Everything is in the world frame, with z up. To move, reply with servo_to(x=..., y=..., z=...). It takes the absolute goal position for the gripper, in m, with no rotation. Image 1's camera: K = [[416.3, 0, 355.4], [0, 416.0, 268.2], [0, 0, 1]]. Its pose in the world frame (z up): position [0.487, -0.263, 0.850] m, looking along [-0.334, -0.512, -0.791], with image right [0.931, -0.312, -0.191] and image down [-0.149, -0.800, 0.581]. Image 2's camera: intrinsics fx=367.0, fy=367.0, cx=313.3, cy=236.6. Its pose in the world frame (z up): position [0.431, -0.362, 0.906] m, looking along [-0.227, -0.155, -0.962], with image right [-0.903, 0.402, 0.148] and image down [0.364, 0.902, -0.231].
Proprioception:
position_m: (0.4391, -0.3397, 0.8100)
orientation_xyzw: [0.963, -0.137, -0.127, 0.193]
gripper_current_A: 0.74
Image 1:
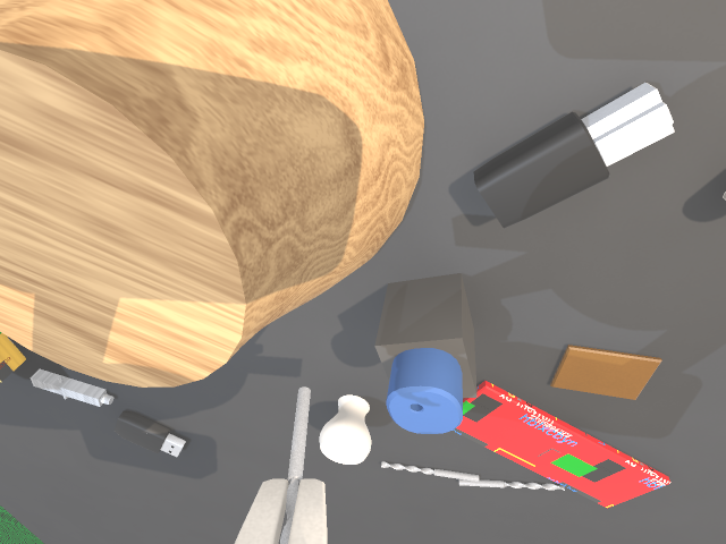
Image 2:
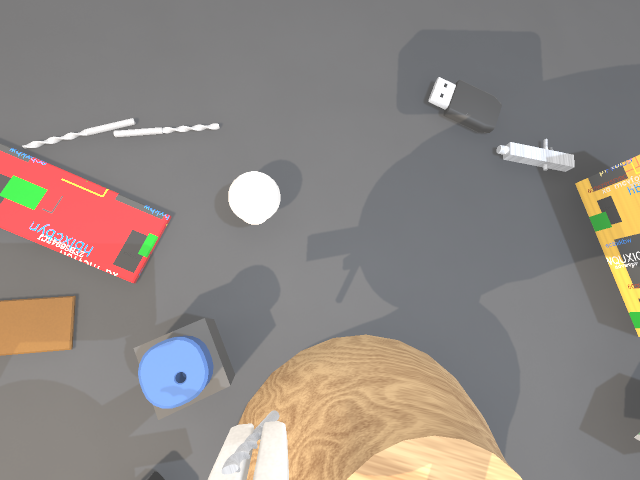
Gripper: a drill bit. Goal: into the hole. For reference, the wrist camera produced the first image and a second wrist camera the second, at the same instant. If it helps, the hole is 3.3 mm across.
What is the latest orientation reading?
[0.963, -0.137, -0.127, 0.193]
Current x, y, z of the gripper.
(0.4391, -0.3397, 0.8100)
